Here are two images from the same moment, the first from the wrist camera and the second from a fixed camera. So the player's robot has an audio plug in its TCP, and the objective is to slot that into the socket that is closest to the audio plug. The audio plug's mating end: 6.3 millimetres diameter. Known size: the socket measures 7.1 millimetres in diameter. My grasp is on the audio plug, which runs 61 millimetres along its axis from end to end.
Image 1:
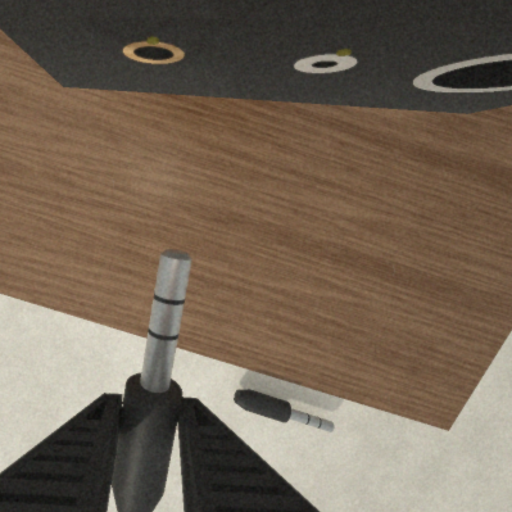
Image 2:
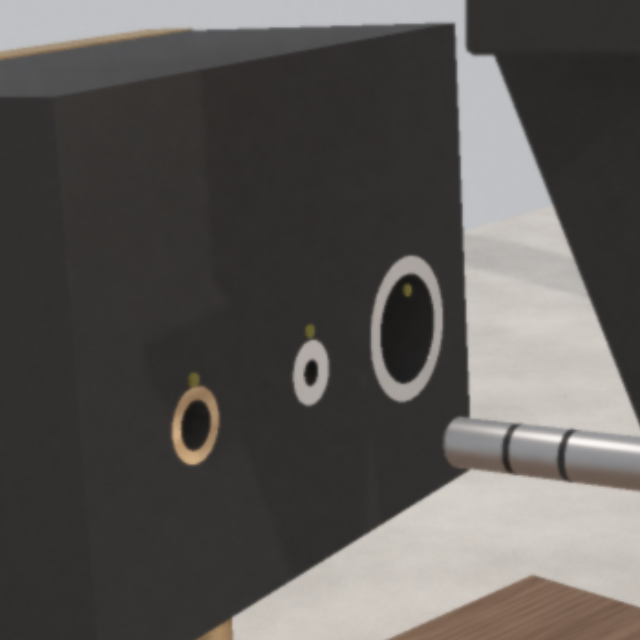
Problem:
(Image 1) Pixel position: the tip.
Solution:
[177, 251]
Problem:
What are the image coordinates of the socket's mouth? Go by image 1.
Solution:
[153, 53]
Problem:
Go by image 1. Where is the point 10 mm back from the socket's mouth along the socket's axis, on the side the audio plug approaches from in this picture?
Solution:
[149, 114]
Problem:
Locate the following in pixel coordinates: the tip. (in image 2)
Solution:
[451, 441]
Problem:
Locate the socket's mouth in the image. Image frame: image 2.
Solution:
[195, 425]
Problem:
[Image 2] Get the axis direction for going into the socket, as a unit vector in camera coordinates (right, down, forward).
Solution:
[-0.79, -0.06, 0.62]
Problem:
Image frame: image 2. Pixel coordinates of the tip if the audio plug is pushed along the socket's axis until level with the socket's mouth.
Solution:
[226, 410]
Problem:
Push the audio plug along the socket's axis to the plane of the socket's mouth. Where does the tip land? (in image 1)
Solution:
[195, 55]
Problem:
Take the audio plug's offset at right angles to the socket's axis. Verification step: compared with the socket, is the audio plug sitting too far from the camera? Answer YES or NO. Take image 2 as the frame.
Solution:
YES
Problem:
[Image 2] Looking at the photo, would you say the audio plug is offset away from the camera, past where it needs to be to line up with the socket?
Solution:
Yes
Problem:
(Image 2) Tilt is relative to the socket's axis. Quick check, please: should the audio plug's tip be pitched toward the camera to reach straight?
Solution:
Yes
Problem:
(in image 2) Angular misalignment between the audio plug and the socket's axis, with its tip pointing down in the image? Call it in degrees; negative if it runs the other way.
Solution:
1
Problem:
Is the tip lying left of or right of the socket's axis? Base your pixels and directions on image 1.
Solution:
right
